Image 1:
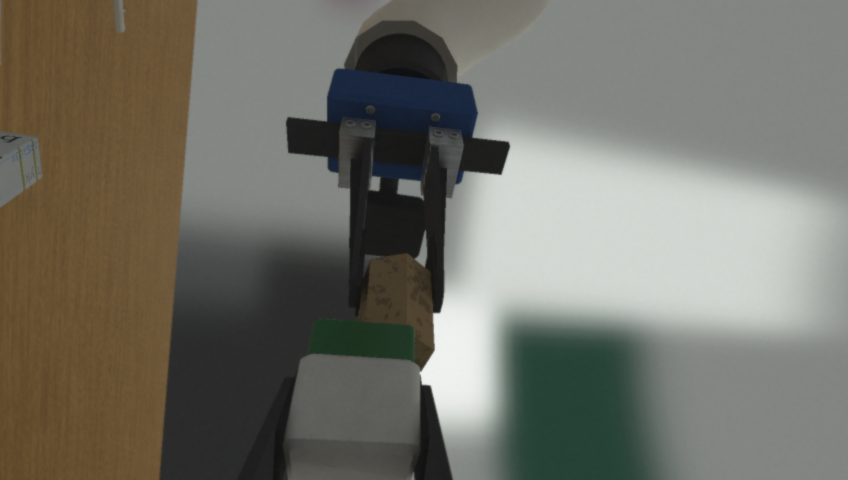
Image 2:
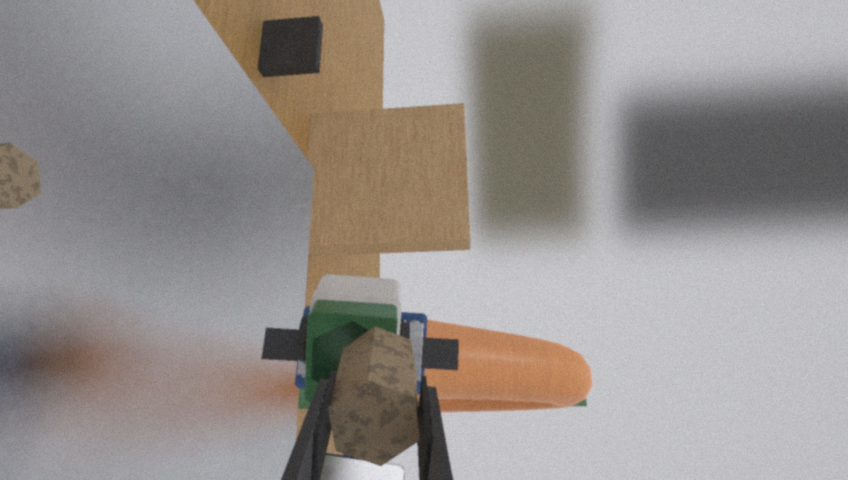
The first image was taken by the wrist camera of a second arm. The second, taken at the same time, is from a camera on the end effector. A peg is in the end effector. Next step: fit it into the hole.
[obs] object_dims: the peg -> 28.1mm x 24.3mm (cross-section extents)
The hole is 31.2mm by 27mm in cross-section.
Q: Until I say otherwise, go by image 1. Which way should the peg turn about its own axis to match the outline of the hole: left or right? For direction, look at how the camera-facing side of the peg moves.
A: Left

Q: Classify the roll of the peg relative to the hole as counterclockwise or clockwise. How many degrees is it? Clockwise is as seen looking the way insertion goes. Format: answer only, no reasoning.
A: Counterclockwise, 11°
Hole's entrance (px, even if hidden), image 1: x=362, y=353
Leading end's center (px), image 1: x=394, y=355
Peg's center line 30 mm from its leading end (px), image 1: x=395, y=288
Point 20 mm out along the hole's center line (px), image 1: x=366, y=306
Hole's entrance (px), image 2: x=350, y=361
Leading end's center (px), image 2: x=380, y=362
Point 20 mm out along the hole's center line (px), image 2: x=344, y=392
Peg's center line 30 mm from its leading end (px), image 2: x=375, y=412
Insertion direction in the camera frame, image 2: [-0.06, -0.24, 0.97]
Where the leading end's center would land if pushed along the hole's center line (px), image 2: x=380, y=361
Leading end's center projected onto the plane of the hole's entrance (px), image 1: x=394, y=356

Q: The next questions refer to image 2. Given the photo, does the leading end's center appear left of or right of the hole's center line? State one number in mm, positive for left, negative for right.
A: -10.7

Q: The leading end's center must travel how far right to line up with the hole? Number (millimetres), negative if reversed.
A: -10.7
